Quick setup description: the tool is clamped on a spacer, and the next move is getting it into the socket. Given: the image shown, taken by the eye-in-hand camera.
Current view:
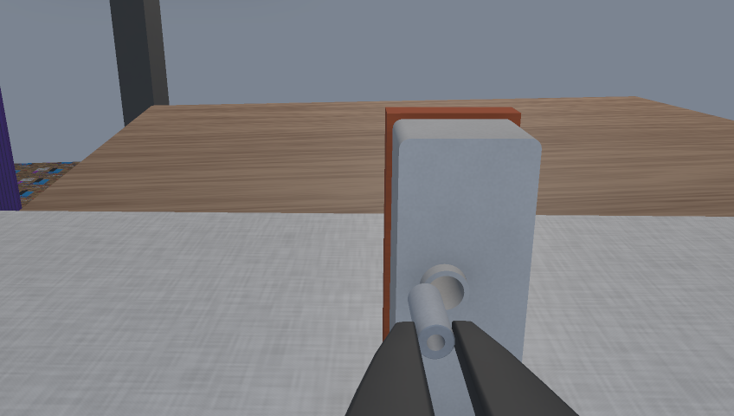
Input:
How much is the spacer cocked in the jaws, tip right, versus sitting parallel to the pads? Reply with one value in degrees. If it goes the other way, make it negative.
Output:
0
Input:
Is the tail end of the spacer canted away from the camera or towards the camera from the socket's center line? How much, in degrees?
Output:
Towards, 1°
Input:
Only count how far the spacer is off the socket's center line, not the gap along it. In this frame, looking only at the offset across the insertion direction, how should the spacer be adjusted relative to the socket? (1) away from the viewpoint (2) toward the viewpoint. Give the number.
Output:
1
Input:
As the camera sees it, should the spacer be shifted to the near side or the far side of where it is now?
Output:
the far side
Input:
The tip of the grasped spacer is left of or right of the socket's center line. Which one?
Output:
Left
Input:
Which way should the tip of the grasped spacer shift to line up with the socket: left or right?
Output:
Right
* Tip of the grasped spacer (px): (424, 298)
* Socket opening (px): (445, 293)
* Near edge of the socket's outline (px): (441, 276)
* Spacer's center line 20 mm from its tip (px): (434, 338)
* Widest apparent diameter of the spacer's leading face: 33 px
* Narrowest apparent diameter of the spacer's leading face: 30 px
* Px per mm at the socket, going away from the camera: 3.6
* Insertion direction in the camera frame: [0.00, -0.31, 0.95]
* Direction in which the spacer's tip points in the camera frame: [-0.01, -0.30, 0.95]
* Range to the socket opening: 15.9 cm
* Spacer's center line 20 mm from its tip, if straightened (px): (433, 339)
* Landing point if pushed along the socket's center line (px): (423, 293)
